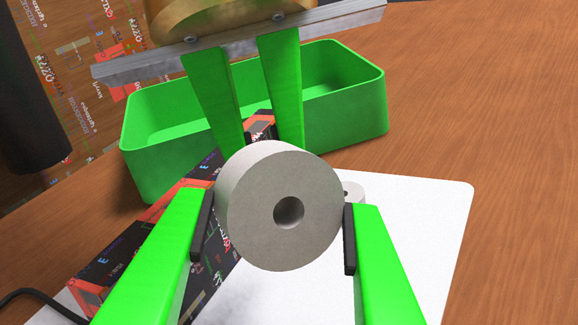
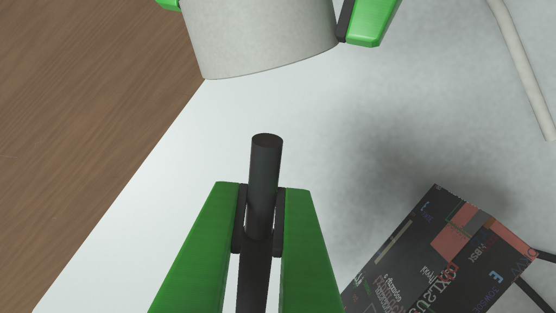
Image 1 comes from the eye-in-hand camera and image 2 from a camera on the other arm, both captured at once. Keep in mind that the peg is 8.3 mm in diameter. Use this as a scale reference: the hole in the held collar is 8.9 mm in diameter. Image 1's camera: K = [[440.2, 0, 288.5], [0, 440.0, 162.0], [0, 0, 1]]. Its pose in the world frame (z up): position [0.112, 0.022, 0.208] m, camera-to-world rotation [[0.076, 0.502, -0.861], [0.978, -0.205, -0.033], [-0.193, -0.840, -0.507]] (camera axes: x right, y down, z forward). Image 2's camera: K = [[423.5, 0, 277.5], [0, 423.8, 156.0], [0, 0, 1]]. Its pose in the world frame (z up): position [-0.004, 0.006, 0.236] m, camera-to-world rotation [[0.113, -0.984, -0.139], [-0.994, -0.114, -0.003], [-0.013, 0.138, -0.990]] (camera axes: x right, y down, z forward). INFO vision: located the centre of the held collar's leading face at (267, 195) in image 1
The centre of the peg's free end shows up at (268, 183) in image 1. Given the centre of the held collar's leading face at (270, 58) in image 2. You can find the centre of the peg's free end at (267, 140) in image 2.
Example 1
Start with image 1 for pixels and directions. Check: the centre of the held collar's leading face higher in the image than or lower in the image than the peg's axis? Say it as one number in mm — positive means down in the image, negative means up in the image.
-1
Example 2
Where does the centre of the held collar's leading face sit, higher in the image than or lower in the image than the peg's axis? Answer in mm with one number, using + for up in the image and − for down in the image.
1
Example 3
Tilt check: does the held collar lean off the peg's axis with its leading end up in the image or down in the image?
Up
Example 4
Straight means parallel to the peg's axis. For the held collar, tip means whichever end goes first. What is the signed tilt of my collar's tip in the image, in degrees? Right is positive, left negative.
-21°
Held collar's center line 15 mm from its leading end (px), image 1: (286, 210)
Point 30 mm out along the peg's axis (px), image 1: (263, 206)
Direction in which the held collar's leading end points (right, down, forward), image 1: [-0.37, -0.20, 0.91]
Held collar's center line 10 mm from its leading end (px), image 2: (259, 14)
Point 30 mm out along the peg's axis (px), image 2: (279, 23)
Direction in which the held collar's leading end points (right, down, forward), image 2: [0.25, 0.90, 0.35]
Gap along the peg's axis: 22 mm
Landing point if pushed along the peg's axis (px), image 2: (262, 141)
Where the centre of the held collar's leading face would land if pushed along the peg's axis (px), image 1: (270, 180)
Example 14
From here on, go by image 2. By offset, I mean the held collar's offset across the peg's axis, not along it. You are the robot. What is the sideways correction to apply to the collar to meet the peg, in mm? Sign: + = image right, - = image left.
+1 mm
